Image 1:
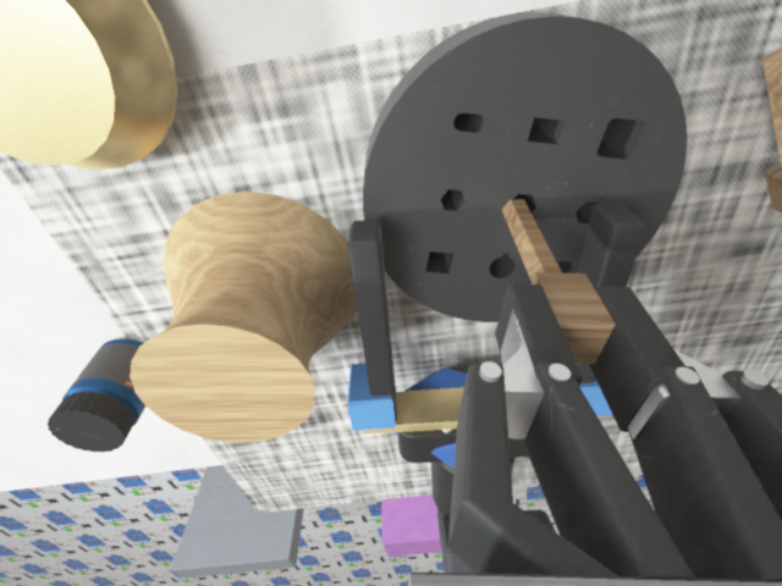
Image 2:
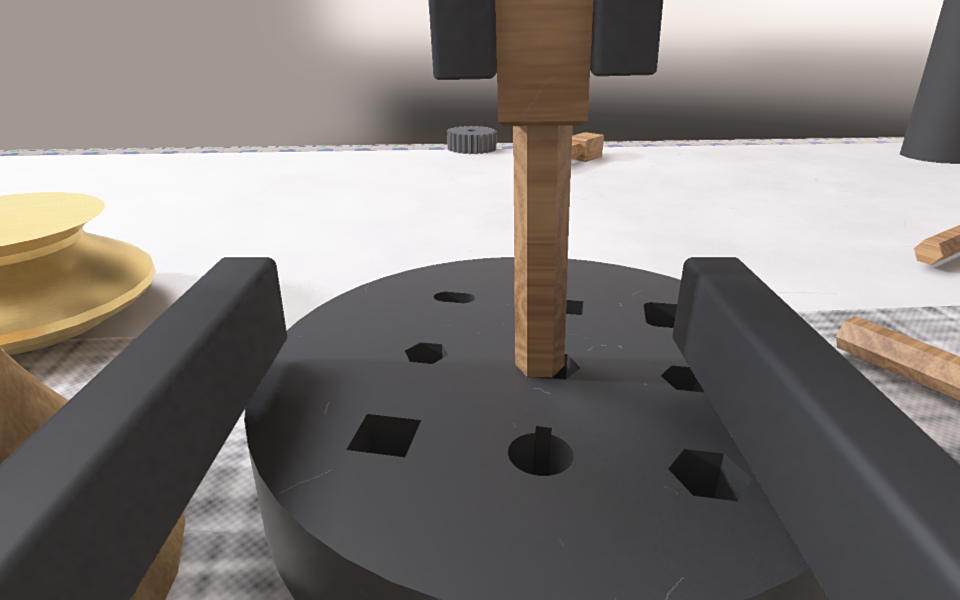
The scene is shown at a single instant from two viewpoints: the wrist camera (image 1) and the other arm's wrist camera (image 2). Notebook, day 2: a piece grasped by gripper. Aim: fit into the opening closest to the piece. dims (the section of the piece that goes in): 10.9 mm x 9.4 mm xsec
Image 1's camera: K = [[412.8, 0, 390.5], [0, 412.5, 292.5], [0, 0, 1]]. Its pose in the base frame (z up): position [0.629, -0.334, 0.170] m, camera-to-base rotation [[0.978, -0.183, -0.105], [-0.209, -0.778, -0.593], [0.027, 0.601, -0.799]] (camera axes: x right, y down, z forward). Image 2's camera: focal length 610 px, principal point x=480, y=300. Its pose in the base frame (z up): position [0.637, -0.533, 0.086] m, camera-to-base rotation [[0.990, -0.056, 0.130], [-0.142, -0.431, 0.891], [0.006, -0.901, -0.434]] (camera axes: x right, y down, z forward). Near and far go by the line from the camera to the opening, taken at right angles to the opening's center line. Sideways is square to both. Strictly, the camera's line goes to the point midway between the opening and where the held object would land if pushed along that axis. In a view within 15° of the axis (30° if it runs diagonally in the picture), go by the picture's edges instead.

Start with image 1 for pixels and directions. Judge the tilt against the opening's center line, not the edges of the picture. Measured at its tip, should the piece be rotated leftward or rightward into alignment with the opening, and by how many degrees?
Leftward, 3°
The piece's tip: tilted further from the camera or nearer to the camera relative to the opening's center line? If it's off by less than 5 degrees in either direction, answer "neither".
neither
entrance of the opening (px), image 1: x=521, y=206
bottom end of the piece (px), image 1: x=514, y=209
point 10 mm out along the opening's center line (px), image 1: x=528, y=217
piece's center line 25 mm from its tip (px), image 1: x=529, y=241
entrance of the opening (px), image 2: x=552, y=365
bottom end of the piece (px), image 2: x=539, y=365
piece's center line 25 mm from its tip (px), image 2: x=540, y=263
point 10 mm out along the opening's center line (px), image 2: x=555, y=326
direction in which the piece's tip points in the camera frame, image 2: [0.04, 0.89, 0.46]
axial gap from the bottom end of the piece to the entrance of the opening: 0.4 mm
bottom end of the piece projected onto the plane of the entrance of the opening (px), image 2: x=539, y=367
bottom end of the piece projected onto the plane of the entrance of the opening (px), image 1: x=514, y=209
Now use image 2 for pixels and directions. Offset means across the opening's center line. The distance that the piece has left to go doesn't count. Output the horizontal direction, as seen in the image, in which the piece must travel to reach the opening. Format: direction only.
right
